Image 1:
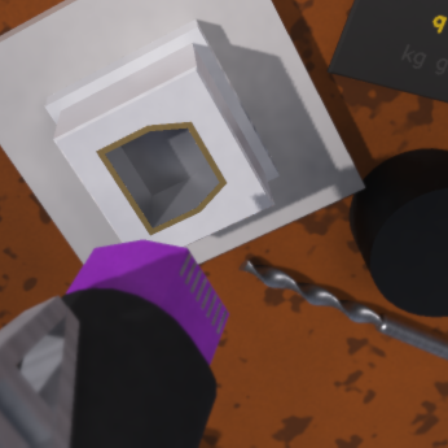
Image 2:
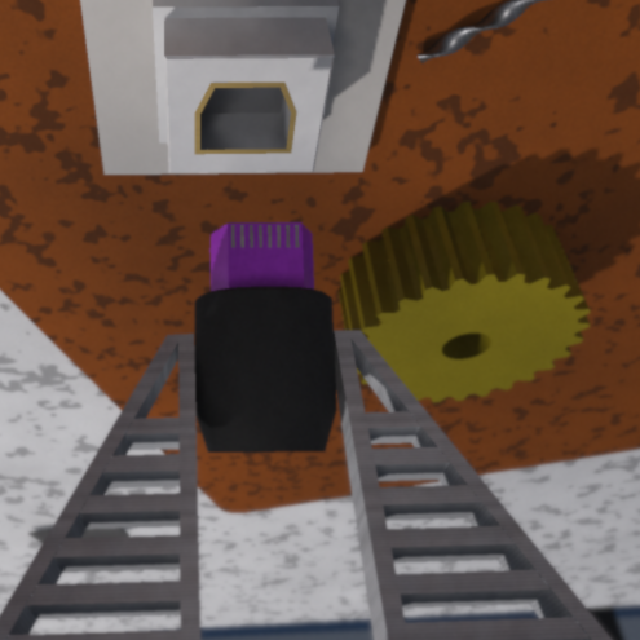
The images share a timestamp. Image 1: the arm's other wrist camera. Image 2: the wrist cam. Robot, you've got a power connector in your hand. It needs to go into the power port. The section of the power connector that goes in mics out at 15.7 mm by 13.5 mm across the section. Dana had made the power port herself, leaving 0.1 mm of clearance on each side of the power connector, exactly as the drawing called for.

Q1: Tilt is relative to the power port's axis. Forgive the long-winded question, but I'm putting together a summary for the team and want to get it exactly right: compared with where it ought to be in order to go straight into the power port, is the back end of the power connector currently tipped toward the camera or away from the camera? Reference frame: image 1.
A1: Away
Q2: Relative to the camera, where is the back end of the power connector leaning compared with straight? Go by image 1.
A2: Away from the camera
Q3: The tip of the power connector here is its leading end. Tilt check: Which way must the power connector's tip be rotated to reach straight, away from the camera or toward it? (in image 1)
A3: The tip must be rotated 11° away from the camera.
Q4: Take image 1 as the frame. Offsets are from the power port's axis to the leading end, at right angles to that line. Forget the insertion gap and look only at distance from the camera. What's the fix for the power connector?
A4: Move it toward the camera.
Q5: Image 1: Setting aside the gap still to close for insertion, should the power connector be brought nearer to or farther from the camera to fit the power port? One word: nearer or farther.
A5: nearer
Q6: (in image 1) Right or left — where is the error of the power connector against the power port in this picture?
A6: Left
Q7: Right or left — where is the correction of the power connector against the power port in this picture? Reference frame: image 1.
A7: Right
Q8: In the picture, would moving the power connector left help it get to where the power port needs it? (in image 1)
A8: No
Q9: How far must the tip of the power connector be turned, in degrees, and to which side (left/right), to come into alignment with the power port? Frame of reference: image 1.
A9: 23 degrees, left
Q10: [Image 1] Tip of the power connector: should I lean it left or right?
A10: Left.
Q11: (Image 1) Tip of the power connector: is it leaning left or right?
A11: Right.
